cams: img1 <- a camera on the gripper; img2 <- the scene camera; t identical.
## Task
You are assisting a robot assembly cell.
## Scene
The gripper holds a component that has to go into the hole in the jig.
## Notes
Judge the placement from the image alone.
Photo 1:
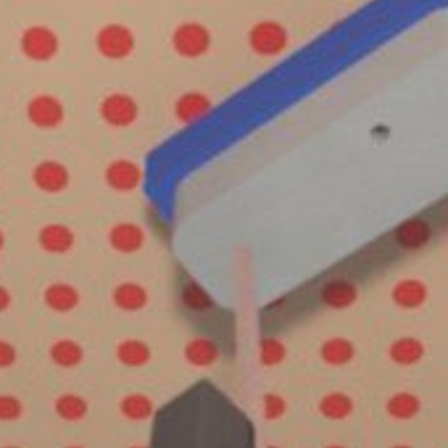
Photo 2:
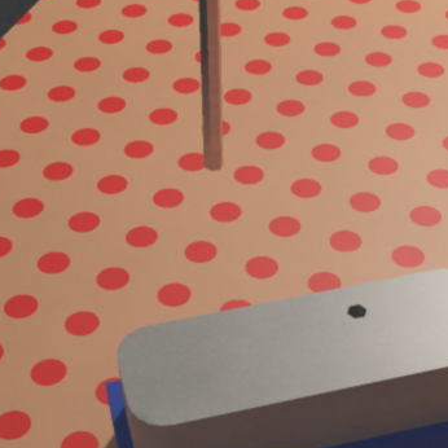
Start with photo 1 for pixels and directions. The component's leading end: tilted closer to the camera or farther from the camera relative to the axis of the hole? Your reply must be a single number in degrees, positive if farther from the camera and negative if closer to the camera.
5
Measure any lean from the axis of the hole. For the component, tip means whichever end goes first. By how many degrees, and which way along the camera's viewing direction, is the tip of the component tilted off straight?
5° away from the camera
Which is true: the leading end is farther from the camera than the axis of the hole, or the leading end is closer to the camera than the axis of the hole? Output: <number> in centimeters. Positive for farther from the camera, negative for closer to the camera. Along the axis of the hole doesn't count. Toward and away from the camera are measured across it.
0.00
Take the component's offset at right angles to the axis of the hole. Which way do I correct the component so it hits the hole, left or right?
right
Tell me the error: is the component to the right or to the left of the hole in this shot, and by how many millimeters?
To the left, 30.3 millimeters
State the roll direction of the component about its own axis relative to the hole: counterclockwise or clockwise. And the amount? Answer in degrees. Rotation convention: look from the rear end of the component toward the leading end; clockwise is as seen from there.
counterclockwise, 4°
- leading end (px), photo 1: (243,253)
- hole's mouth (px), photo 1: (380,133)
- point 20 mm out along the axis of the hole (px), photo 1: (396,182)
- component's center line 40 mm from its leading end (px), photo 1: (250,384)
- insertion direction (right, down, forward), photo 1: [0.04, -0.37, 0.93]
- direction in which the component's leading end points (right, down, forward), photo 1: [0.06, -0.28, 0.96]
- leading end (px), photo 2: (213,166)
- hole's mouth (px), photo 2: (356,311)
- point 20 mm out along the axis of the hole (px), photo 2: (362,242)
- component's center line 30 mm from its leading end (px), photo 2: (210,22)
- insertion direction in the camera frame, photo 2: [0.01, 0.66, 0.75]
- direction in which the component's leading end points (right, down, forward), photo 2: [-0.01, 0.73, 0.68]
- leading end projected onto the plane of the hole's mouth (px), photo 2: (221,294)
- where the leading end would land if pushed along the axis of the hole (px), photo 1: (237,159)
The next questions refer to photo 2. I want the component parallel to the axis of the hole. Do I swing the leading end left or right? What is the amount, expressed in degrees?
right, 1°
